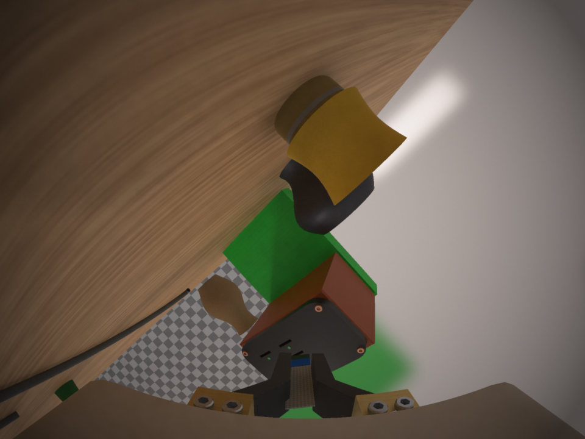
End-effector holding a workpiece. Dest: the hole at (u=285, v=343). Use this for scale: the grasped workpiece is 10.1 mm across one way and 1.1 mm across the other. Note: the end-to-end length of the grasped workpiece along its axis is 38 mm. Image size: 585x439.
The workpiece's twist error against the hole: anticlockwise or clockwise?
The twist error is clockwise.

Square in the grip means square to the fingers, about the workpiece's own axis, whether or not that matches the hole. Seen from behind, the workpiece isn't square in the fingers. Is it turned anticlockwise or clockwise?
anticlockwise

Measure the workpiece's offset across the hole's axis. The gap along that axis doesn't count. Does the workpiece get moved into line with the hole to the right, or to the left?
left

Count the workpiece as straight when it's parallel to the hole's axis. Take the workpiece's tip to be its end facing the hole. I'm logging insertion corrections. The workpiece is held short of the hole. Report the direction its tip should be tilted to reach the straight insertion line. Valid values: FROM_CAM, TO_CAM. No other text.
TO_CAM

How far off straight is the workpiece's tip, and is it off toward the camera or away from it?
18.6°, away from the camera

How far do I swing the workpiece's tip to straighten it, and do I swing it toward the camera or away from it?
18.6°, toward the camera

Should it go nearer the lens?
No

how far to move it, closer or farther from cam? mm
farther, 26.0 mm

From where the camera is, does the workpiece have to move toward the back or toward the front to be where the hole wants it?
back

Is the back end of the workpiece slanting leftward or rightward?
It slants rightward.

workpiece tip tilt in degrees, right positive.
-10.3
